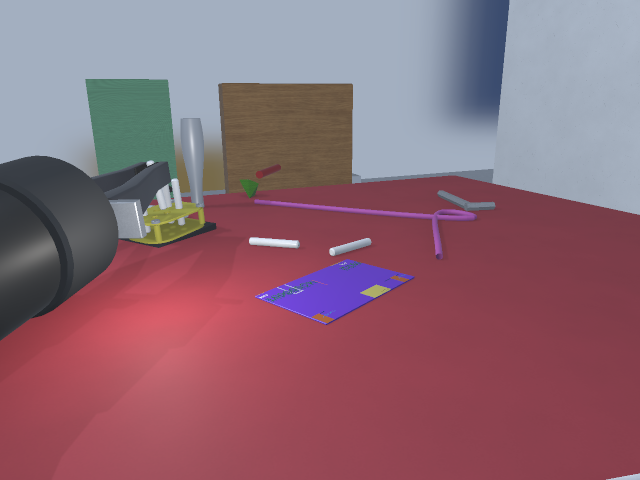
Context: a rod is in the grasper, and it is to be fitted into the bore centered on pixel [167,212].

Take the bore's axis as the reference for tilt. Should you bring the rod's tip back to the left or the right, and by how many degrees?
The left, 6°
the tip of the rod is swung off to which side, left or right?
right
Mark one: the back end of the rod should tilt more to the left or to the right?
right
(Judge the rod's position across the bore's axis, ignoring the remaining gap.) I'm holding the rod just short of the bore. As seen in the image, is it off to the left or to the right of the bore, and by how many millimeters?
To the left, 2 mm
